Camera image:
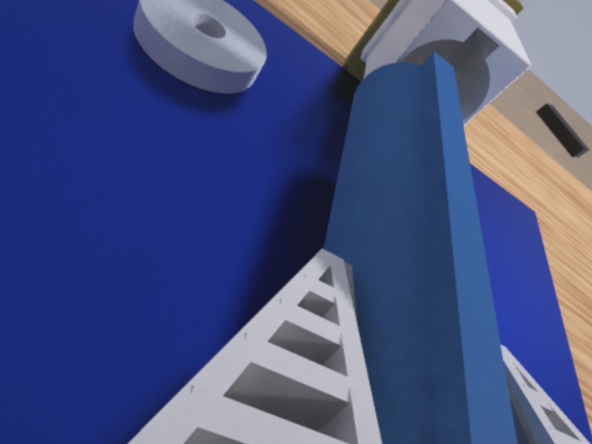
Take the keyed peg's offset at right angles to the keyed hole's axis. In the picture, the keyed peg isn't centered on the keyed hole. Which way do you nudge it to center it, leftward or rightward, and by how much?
Rightward, 13.5 mm
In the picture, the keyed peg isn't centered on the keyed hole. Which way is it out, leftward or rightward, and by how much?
Leftward, 13.5 mm
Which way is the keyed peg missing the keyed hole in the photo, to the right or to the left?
It's missing it to the left.
